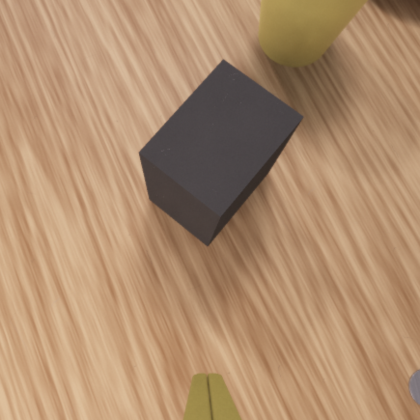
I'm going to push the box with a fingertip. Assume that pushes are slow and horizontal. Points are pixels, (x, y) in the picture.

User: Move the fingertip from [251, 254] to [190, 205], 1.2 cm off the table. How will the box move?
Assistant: It slides, and turns clockwise by about 30° (seen from above).
